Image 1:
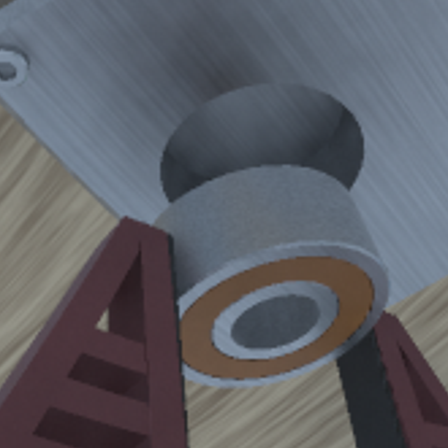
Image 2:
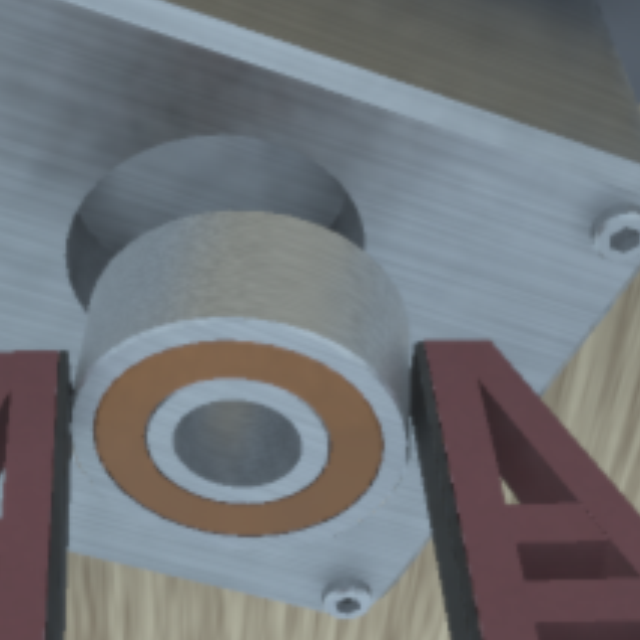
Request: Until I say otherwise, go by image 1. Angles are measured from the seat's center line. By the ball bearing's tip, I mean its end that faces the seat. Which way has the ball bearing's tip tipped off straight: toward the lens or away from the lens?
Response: Toward the lens, by 4°.
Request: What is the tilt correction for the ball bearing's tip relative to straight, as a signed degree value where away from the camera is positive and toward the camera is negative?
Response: +4°
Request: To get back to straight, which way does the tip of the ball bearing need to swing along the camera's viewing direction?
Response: Away from the camera
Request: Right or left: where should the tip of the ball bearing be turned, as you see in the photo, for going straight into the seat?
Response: right
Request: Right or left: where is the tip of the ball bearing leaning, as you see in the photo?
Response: left
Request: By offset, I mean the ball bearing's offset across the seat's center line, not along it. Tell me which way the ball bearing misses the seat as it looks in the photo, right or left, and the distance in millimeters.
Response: Left, 3.5 millimeters
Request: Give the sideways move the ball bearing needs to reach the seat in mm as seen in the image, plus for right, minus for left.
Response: +3.5 mm
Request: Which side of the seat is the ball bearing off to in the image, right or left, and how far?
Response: Left, 3.5 mm
